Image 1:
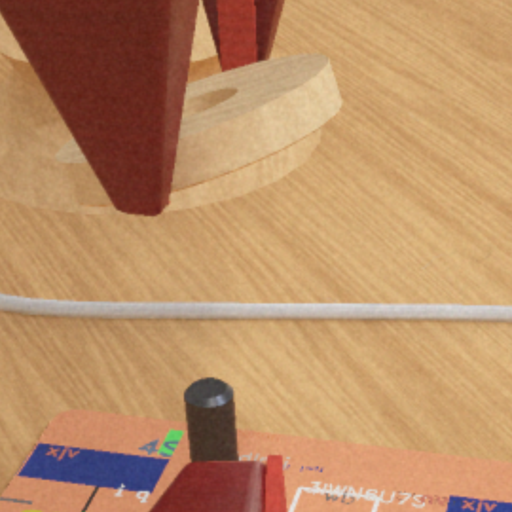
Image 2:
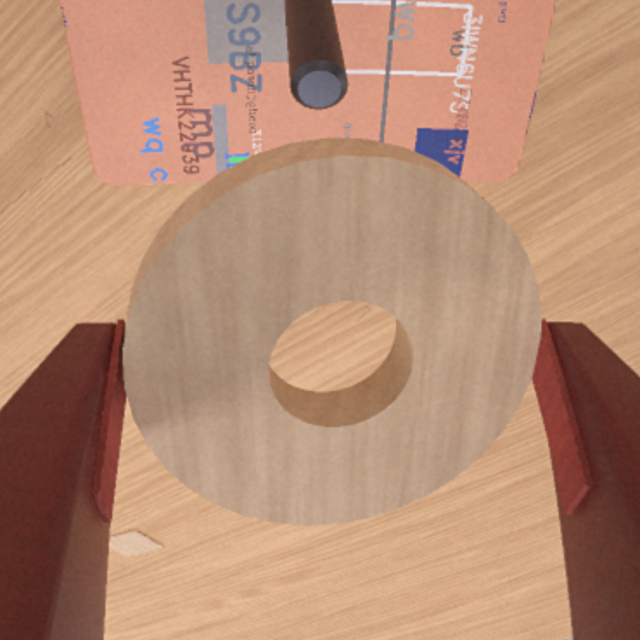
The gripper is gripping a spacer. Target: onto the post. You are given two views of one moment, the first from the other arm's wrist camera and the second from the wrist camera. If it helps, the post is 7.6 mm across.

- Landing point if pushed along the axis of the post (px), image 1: (226, 394)
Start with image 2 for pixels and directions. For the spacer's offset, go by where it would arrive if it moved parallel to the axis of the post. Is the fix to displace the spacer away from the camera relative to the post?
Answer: No
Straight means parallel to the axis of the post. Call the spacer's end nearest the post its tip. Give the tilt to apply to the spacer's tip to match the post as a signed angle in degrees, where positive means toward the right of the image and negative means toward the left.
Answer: +9°
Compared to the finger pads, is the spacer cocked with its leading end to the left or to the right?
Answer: Left
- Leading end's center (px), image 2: (329, 334)
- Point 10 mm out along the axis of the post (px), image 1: (203, 330)
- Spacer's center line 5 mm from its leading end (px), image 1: (194, 112)
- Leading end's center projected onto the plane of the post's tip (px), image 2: (309, 110)
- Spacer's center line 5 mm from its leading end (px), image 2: (340, 362)
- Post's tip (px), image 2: (319, 89)
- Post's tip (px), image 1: (208, 387)
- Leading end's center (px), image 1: (207, 149)
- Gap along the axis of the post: 39 mm
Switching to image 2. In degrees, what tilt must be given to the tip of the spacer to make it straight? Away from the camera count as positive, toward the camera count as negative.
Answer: -19°
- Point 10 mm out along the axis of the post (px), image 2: (324, 131)
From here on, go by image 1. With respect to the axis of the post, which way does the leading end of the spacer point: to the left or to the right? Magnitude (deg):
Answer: 16° right
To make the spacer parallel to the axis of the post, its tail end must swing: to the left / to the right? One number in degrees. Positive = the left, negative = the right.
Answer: -16
